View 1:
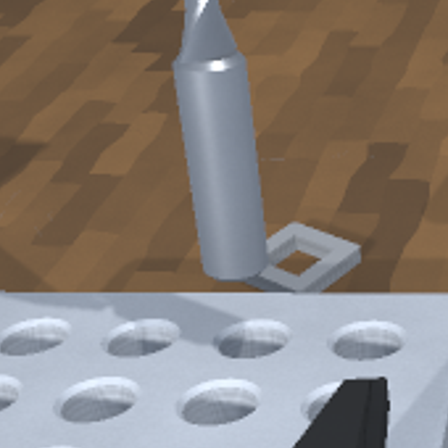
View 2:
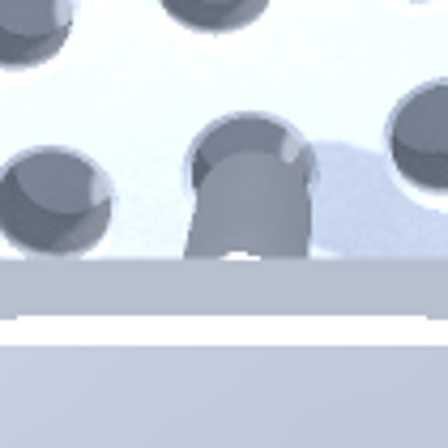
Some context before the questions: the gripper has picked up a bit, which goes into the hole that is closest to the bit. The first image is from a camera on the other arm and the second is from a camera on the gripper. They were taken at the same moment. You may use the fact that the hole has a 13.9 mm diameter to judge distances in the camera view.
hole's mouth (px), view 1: (252, 338)
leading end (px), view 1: (236, 270)
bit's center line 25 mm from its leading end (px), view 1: (220, 147)
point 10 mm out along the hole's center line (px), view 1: (245, 294)
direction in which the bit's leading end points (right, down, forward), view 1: [0.03, 0.84, 0.54]
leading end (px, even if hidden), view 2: (253, 204)
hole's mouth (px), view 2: (250, 177)
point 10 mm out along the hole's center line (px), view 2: (250, 199)
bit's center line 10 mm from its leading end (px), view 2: (250, 229)
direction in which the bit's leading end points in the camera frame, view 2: [0.05, -0.36, 0.93]
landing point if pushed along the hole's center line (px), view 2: (253, 168)
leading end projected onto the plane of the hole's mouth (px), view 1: (248, 341)
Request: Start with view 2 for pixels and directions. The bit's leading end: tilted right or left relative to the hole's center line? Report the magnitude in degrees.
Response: 2.1° right
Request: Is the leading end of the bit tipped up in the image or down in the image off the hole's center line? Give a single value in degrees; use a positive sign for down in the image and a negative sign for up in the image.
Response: 0.4
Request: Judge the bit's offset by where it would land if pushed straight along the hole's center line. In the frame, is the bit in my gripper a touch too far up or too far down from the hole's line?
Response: up
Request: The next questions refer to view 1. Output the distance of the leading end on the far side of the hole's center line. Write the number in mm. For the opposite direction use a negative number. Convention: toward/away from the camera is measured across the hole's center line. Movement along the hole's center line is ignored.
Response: -0.7
